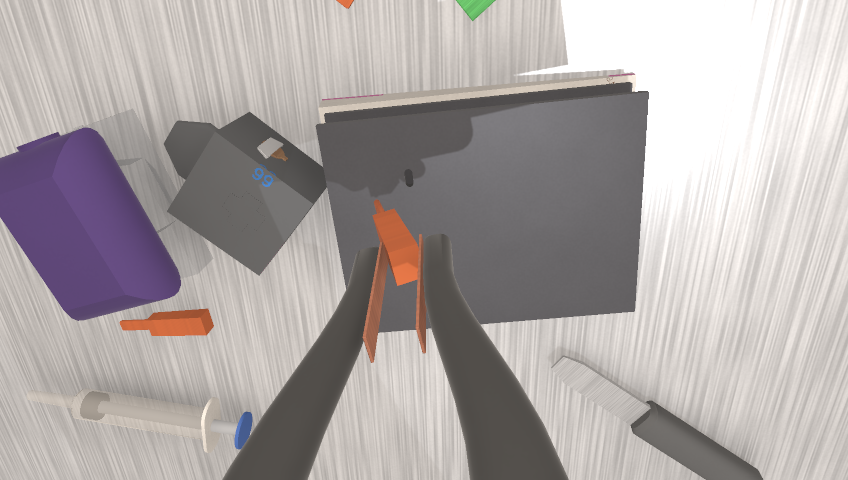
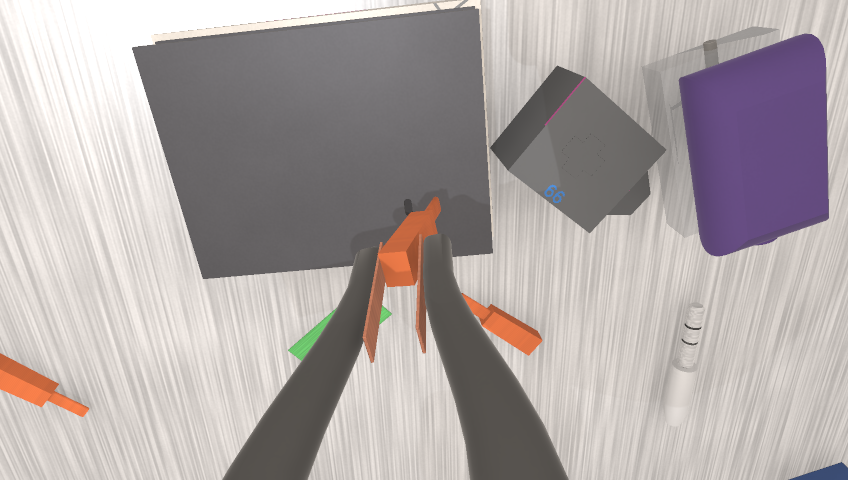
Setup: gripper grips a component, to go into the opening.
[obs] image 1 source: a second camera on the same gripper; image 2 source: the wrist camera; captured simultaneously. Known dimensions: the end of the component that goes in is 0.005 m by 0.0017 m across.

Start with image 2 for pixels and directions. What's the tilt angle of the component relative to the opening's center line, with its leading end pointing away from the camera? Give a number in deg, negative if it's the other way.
-2.0

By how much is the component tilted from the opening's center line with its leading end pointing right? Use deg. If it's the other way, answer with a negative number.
14.4

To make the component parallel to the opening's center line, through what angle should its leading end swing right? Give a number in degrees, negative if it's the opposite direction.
-14.4

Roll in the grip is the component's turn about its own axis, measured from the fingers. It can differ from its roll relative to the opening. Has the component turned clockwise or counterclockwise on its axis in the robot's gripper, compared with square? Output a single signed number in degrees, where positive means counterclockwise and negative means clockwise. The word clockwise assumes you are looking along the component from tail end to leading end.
-0.2

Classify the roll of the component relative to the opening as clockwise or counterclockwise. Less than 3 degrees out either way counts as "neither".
Counterclockwise

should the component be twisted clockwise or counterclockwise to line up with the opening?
clockwise

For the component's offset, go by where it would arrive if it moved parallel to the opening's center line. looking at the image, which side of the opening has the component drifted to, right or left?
right

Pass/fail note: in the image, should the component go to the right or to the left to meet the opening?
To the left

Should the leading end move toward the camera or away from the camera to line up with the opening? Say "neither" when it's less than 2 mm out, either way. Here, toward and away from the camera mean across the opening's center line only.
Away

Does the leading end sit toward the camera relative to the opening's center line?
Yes
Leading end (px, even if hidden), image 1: [377, 206]
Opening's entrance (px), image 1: [409, 178]
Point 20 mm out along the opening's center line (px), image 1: [406, 201]
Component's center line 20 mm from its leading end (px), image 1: [390, 232]
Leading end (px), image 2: [437, 203]
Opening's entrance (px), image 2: [408, 207]
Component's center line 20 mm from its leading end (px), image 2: [419, 233]
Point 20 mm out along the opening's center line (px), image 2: [406, 234]
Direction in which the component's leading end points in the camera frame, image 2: [0.26, -0.43, 0.86]
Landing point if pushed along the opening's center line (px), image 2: [436, 191]
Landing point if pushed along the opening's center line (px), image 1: [380, 194]

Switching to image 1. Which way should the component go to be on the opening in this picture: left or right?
right

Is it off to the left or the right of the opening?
left
